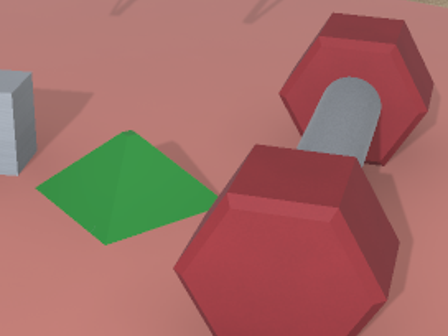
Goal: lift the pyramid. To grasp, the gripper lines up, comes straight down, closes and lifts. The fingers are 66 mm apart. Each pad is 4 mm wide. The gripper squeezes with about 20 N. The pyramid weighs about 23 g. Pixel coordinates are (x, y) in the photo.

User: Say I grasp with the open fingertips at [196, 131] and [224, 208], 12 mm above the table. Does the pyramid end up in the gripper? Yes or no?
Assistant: No
